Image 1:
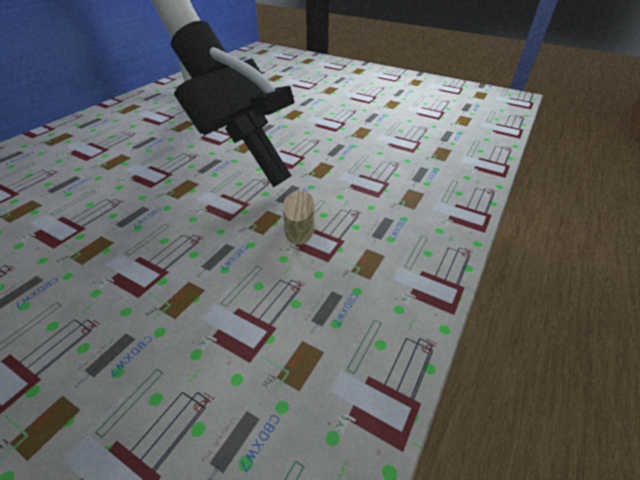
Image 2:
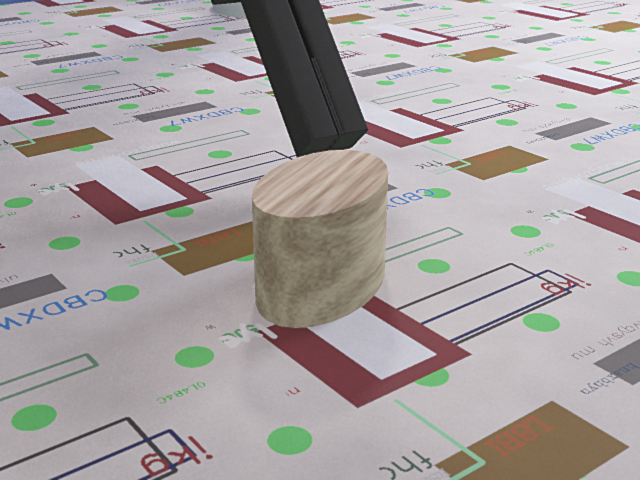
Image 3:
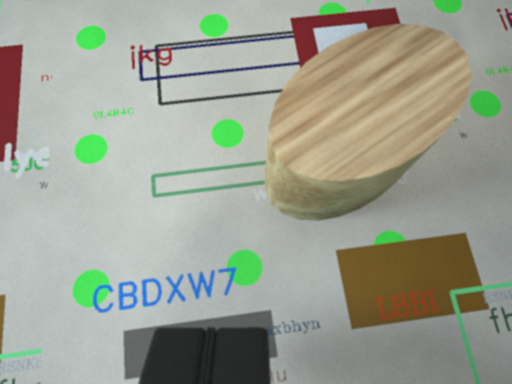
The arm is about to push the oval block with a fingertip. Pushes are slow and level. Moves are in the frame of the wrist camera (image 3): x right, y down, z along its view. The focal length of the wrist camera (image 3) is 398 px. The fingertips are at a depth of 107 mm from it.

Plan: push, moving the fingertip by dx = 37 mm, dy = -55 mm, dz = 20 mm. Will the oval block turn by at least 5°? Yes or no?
No
